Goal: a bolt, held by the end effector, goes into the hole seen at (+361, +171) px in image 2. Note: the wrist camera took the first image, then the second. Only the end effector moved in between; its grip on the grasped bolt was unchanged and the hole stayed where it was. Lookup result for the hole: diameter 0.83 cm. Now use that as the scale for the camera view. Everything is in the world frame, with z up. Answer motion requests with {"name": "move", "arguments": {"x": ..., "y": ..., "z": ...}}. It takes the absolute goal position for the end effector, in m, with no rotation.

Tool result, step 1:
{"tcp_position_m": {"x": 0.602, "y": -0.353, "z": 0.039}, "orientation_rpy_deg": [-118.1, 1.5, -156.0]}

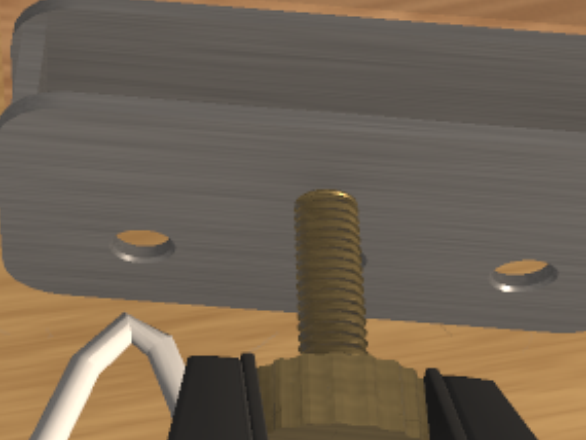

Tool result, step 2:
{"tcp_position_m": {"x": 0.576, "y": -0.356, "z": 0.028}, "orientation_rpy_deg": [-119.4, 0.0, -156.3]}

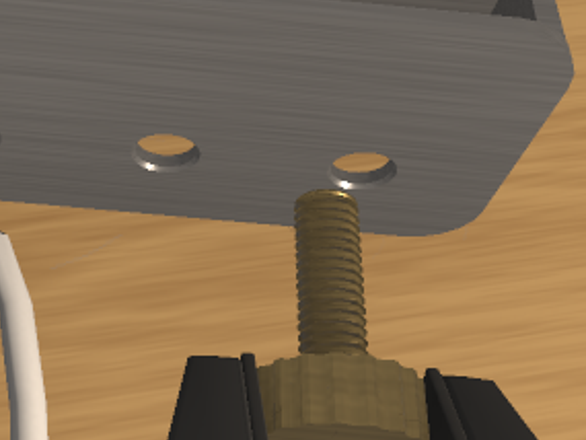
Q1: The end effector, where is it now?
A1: {"x": 0.576, "y": -0.356, "z": 0.028}
